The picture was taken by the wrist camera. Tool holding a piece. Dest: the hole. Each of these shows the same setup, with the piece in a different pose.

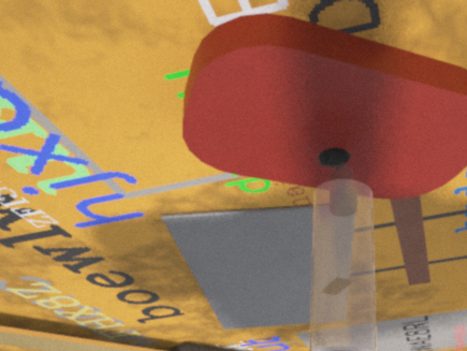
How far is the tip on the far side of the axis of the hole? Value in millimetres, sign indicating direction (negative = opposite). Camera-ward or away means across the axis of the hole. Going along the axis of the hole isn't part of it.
0

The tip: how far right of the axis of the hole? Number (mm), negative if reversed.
1

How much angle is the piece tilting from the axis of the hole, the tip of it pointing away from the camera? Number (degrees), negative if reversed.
0
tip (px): (343, 170)

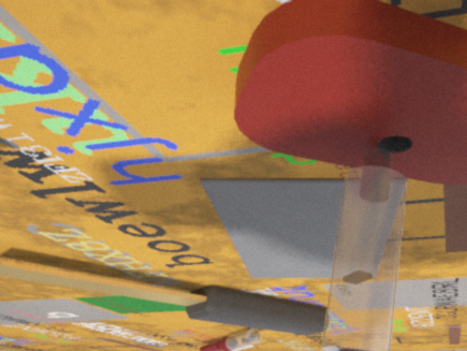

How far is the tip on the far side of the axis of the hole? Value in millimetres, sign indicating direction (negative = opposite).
1

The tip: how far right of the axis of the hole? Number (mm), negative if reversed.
-3
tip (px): (379, 151)

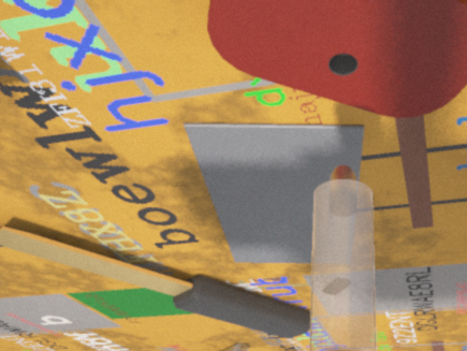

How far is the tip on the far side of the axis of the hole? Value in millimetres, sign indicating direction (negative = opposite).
0

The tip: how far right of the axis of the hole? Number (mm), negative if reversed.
0

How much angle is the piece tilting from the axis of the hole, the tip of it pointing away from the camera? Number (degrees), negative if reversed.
0
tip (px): (343, 170)

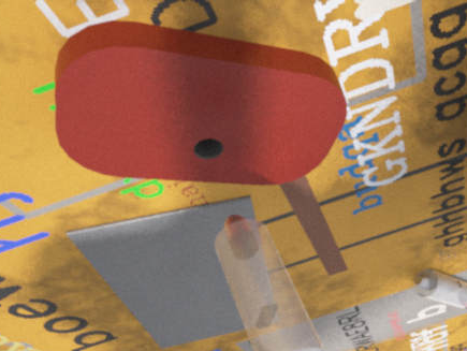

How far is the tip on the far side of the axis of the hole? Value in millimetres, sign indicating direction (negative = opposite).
3

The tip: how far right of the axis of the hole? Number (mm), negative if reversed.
2

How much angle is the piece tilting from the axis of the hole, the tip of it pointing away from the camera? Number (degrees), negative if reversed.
10
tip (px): (233, 220)

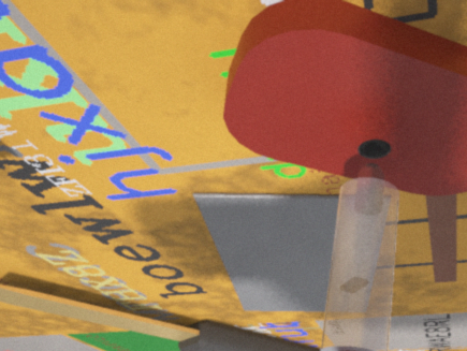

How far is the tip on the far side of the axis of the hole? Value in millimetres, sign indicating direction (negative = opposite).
1

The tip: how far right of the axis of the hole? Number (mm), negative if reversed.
-1
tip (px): (371, 168)

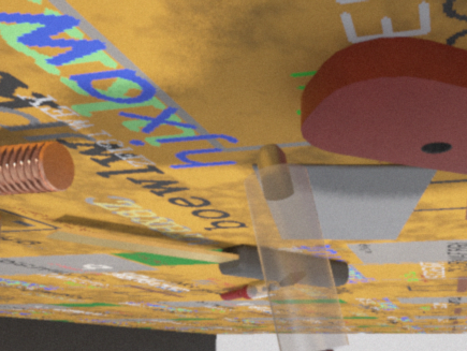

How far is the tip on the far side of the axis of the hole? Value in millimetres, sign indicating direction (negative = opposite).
-16

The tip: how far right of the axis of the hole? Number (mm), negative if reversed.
-29

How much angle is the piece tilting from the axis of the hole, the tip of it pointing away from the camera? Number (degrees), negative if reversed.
2
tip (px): (268, 148)

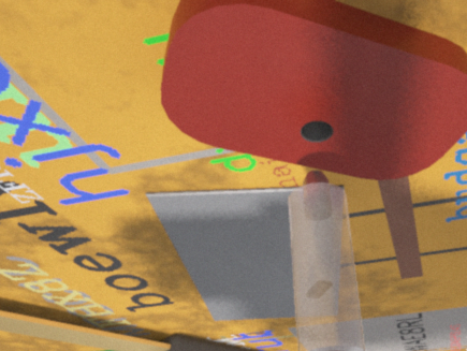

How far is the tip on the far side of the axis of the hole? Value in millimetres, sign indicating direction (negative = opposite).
4

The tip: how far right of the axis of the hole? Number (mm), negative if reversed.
-1

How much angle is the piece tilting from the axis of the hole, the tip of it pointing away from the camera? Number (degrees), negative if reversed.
0
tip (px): (315, 175)

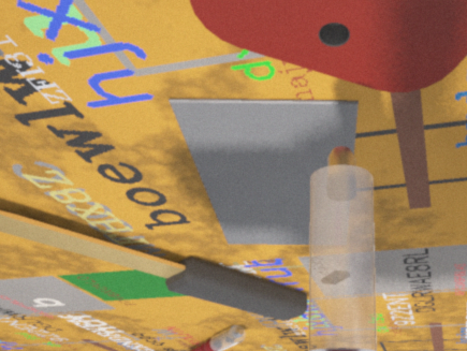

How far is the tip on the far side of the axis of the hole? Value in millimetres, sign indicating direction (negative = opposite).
0

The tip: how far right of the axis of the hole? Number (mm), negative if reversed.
1

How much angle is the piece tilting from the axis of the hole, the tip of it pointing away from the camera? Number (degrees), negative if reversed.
-6
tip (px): (341, 150)
